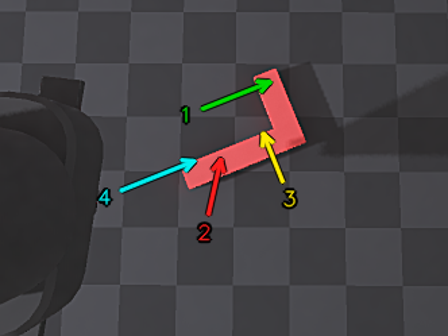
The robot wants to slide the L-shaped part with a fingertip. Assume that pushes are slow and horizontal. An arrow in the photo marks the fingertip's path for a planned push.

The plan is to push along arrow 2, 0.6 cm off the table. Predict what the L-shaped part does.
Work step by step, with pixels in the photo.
The push goes from (208, 214) to (220, 159).
In the photo, it goes mostly up.
The center of mass is at (253, 137).
The push's line passes left of the center of mass.
Pushing up, left of the center of mass, turns it clockwise.
Answer: It slides, and turns clockwise by about 20° (seen from above).
